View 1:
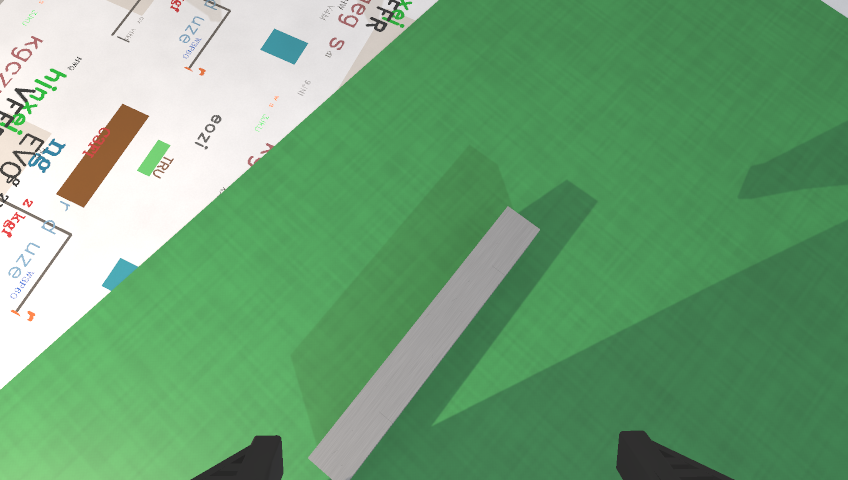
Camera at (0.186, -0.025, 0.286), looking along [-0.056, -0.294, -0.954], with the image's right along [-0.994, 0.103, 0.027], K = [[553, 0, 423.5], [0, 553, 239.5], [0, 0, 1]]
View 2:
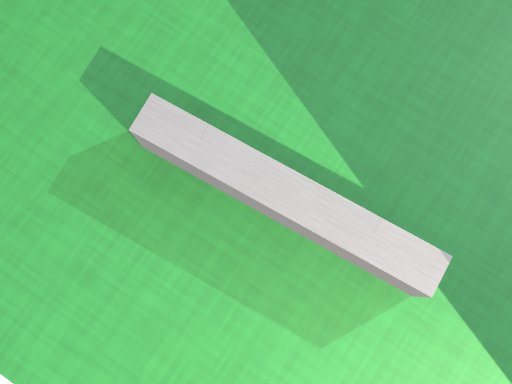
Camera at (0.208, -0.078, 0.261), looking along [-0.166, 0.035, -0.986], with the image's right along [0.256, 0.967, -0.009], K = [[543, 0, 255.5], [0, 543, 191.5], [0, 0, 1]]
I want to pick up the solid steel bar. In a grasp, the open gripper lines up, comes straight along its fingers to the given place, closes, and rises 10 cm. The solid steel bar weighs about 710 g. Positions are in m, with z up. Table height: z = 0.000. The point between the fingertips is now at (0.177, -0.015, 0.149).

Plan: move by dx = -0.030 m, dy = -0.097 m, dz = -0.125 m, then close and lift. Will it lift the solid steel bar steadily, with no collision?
No.

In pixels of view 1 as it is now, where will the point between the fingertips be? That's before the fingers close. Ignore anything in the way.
(468, 224)

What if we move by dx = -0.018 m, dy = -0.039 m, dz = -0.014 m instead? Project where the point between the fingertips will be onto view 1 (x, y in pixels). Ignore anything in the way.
(496, 294)

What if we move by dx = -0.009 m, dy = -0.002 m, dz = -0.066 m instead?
(461, 430)
